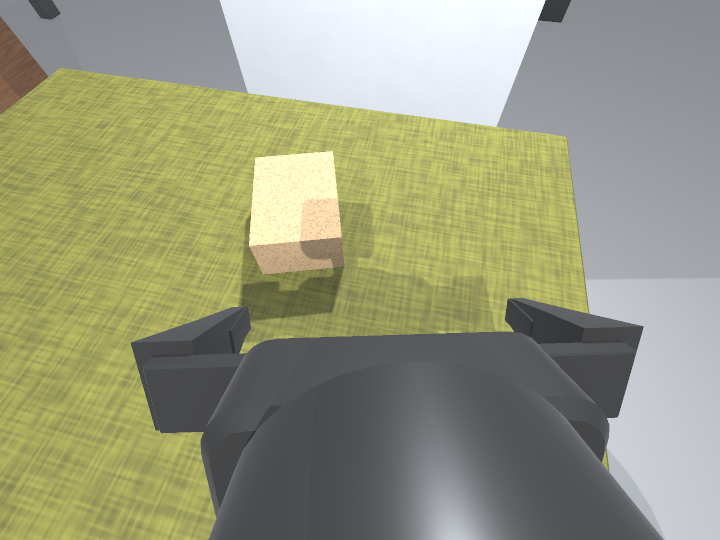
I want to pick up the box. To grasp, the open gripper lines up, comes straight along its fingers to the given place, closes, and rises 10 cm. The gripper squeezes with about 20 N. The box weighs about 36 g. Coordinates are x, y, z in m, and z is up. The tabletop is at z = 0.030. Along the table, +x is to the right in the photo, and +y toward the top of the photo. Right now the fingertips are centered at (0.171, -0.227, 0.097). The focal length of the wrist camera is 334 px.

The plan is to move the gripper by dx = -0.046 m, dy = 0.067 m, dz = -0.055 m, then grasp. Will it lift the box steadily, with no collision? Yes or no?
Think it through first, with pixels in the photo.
Open fingertips: (221, 255) and (382, 251)
Their height above the table: 0.011 m
Way in: clear.
The fingers overlap it by 0.016 m from their tips.
Width at the pads: 0.055 m
Once gripped, the pads press on it head-on.
Weight: about 36 g
Center of mass: (299, 211)
The pads can hold that.
Answer: Yes
